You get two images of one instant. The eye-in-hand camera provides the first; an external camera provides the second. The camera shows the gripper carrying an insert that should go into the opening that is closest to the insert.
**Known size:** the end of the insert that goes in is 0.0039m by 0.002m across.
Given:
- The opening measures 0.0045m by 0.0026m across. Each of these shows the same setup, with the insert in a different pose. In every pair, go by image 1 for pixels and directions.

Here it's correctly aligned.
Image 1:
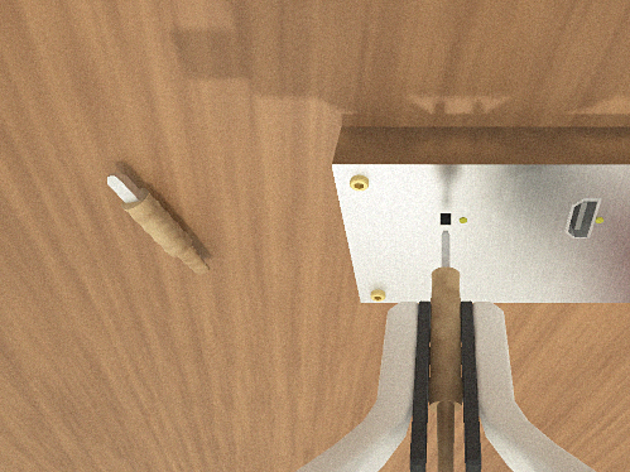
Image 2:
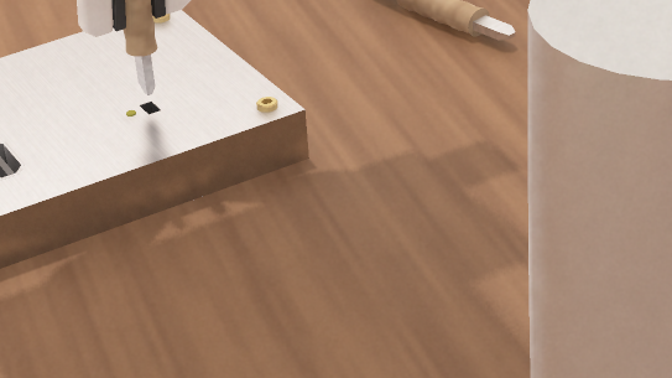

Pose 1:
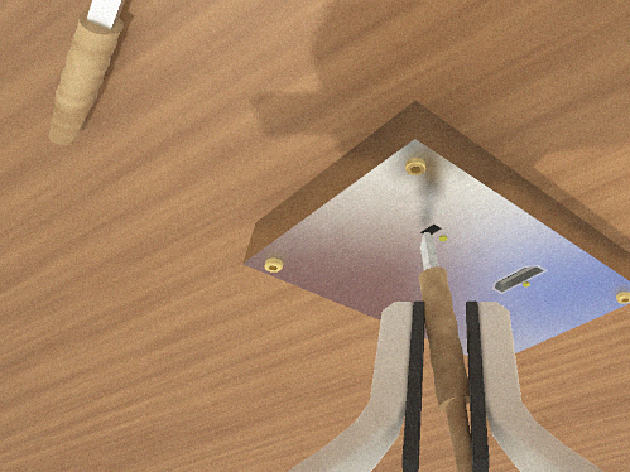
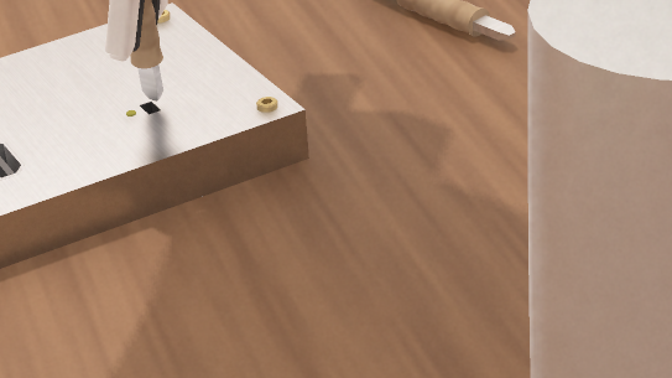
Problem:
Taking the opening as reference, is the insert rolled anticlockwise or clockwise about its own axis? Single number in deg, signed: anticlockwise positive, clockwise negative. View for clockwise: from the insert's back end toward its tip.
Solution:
28.9
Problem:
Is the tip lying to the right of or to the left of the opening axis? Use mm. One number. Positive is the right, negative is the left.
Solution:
-1.3
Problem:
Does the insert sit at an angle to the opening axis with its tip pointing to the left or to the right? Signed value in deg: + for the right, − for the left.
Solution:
-8.5
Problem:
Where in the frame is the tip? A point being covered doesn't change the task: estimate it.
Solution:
[425, 234]
